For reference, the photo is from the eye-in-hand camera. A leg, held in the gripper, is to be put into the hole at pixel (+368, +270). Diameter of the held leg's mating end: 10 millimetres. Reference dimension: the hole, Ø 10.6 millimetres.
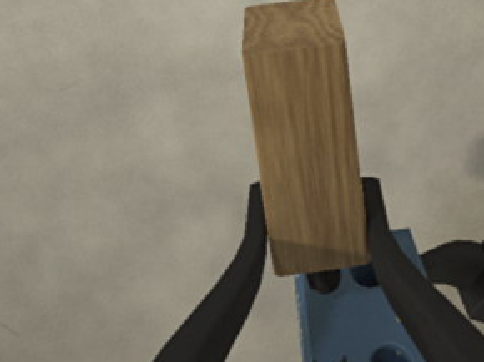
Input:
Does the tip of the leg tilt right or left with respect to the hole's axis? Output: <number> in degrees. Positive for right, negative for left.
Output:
4.0
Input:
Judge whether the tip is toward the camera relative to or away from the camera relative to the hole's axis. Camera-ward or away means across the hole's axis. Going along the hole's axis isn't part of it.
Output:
Toward
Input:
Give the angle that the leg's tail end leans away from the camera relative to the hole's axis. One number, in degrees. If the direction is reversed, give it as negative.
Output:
-3.4
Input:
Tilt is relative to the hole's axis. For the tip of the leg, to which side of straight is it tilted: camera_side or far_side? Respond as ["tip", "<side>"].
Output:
["tip", "far_side"]
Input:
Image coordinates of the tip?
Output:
(324,278)
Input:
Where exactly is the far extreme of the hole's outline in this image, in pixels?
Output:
(367,254)
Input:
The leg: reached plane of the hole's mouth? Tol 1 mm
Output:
No
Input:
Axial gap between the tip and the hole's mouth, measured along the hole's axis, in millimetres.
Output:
5.7 mm
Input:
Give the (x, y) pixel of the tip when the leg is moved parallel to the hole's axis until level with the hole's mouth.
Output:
(324,292)
